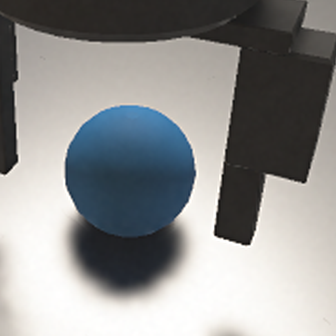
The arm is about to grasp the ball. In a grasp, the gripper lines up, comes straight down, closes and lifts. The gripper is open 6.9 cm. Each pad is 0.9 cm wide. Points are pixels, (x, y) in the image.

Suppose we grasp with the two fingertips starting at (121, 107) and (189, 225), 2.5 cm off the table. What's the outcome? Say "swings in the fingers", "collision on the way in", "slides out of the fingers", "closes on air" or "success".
success
